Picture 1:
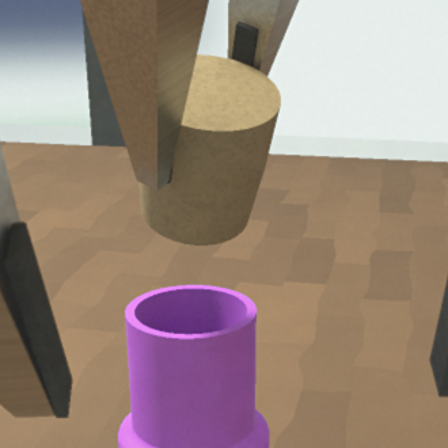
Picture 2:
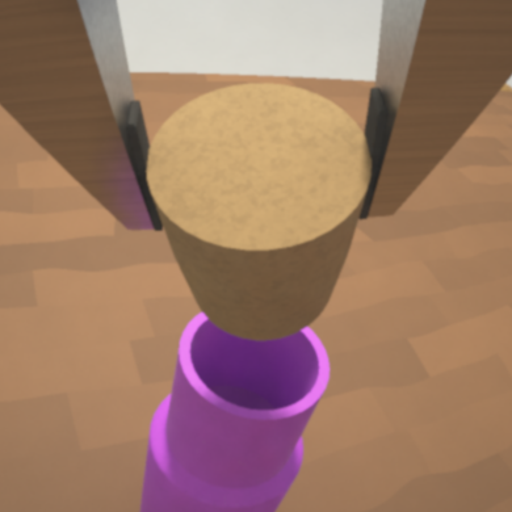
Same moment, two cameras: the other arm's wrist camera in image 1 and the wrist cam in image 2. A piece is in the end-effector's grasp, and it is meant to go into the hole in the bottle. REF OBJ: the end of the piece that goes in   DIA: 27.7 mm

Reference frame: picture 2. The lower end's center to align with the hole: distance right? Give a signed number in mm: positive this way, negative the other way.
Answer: 3.2
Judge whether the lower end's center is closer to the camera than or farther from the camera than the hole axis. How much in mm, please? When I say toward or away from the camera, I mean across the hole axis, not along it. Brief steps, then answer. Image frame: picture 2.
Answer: Picture 2: lower end at (262, 275), hole at (255, 356)
Picture 1: lower end at (195, 210), hole at (191, 309)
Let g be the gap along the axis, d the offset away from picture 2's camera, and s the offset to the right in picture 2
s ≈ -3.2 mm
In picture 2 it looks 13.5 mm out along the axis: 0.66 g + 0.75 d + 0.02 s = 13.5
In picture 1 it looks 22.4 mm out along the axis: 0.91 g + 0.3 d + 0.27 s = 22.4
Solving: g = 27.6 mm, d = -6.2 mm
Answer: 6.2 mm closer
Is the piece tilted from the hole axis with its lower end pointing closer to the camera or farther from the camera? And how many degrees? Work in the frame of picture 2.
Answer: 20° farther
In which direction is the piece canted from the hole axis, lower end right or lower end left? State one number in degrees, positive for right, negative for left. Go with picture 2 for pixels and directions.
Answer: 9
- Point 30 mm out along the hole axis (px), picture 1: (188, 191)
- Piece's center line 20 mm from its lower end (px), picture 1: (204, 134)
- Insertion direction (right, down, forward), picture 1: [0.00, 0.91, 0.42]
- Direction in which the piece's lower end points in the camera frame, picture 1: [-0.13, 0.70, 0.70]
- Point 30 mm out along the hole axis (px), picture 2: (289, 249)
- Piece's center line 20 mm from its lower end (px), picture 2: (260, 204)
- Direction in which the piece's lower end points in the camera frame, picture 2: [0.04, 0.66, 0.75]
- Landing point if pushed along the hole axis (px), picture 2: (234, 372)
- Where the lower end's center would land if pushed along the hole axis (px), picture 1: (197, 321)
